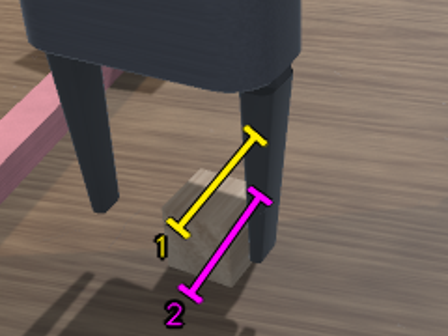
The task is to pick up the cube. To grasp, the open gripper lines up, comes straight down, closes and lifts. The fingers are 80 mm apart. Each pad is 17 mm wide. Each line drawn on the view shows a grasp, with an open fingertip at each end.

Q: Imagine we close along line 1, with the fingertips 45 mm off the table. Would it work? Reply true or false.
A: false
